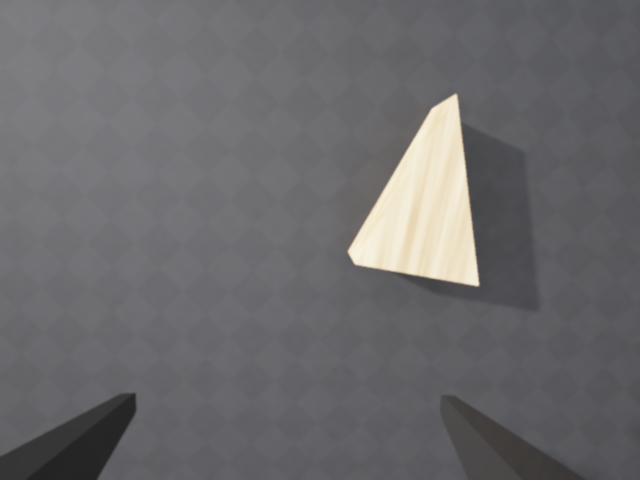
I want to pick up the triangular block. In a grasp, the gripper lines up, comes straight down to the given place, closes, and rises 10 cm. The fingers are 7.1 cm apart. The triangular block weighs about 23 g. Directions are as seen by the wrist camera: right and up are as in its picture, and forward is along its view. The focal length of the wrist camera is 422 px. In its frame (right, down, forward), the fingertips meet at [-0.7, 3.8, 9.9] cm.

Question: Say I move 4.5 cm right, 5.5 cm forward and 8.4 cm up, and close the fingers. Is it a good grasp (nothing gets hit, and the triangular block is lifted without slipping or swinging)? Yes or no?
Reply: Yes
